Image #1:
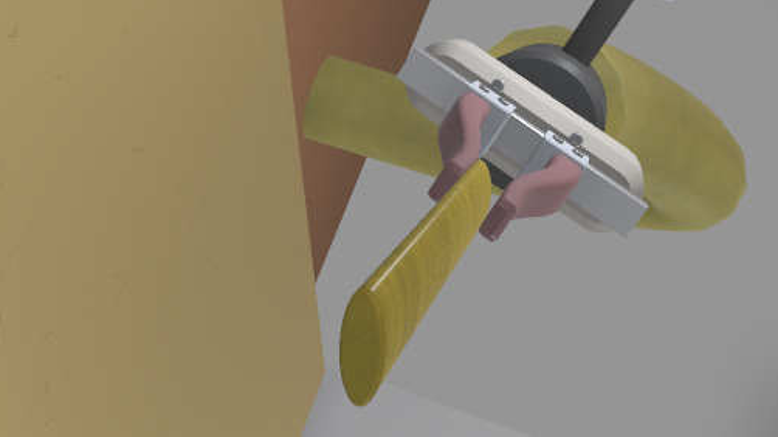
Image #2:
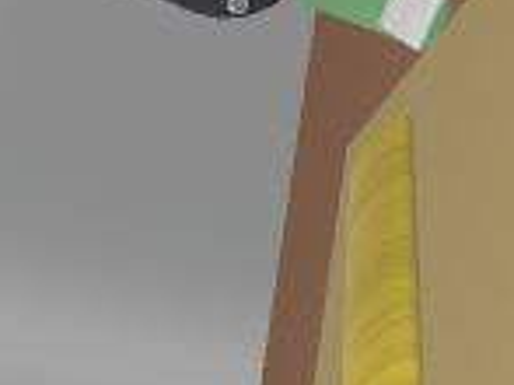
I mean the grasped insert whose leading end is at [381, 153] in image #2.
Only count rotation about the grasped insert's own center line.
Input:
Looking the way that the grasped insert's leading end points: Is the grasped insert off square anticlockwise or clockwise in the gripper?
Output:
Clockwise

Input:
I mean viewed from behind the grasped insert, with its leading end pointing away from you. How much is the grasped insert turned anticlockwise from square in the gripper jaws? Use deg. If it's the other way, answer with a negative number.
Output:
-30
